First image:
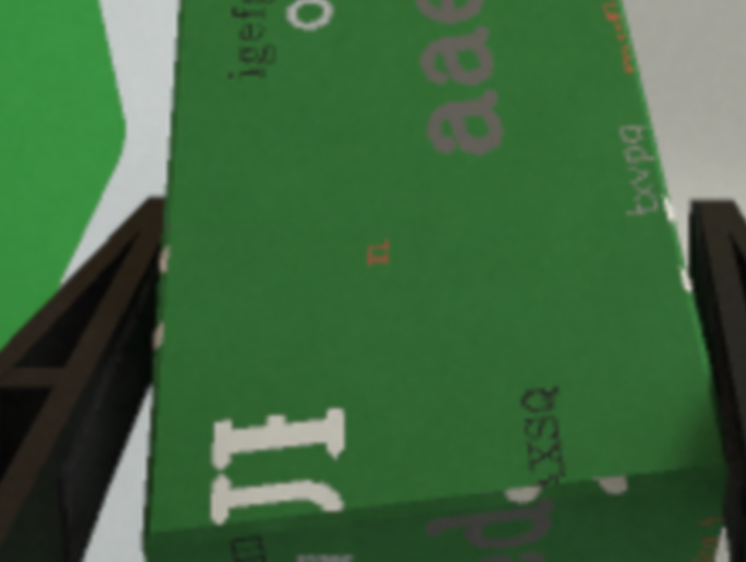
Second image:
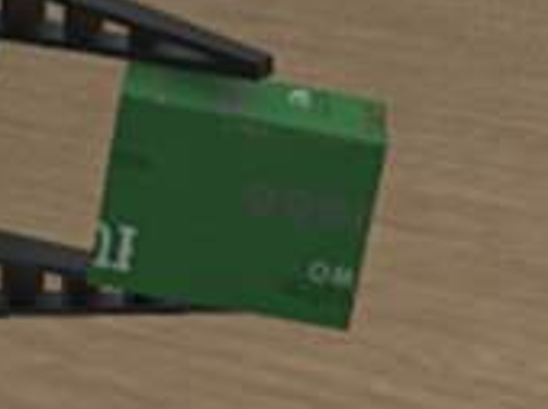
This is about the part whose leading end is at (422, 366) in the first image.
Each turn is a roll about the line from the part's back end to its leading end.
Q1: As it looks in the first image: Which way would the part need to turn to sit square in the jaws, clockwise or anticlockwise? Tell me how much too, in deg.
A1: 8° clockwise

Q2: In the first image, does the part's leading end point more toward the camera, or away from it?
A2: away

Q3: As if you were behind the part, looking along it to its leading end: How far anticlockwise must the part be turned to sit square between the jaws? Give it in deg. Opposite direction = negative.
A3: -8

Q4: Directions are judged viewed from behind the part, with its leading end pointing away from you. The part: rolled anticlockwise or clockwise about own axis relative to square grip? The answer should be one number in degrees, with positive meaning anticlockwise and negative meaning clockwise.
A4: 8

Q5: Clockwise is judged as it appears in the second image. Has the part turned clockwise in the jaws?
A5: yes
